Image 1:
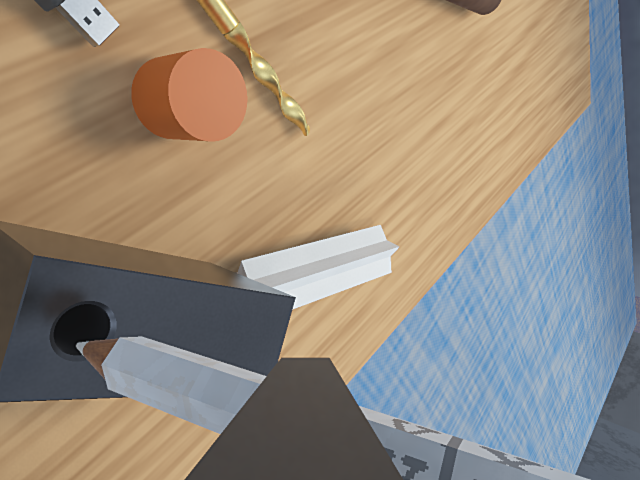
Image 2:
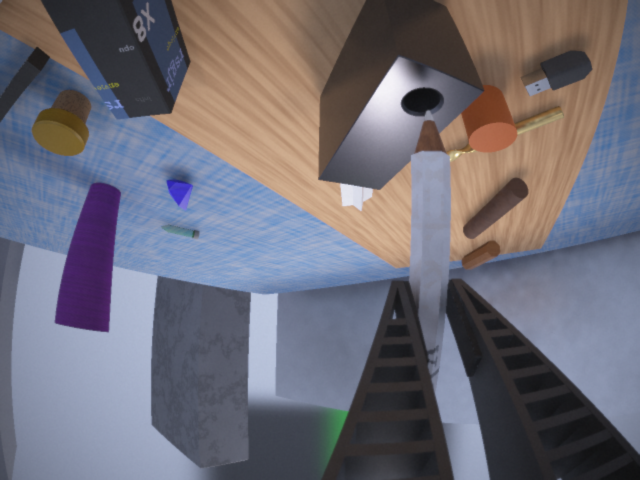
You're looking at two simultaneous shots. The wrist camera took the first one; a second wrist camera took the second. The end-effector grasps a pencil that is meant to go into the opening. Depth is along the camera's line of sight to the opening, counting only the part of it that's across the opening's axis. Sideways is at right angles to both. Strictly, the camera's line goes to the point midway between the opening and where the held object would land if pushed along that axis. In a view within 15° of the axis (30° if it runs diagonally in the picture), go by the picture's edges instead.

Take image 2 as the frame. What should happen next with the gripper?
Swing the pencil's tail end 8 degrees right and 18 degrees to the near side, pivoting on its leading end. Move the pencil 1.0 mm left and 2.7 mm to the far side. Then guide it straight in.
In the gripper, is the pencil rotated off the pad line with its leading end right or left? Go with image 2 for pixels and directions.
right
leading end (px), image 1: [78, 345]
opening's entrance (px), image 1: [84, 331]
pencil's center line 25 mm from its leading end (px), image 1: [180, 381]
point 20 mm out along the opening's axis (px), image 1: [124, 368]
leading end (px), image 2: [428, 111]
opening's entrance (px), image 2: [422, 102]
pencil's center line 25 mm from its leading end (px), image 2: [431, 205]
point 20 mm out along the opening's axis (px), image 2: [434, 161]
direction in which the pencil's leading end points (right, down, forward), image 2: [0.02, -1.00, -0.04]
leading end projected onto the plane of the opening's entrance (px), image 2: [424, 95]
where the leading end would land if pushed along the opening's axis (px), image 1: [68, 335]
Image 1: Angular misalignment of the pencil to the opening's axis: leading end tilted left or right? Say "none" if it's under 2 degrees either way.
left
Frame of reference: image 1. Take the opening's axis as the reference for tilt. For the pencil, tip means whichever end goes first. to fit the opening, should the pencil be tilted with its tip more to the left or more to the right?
right
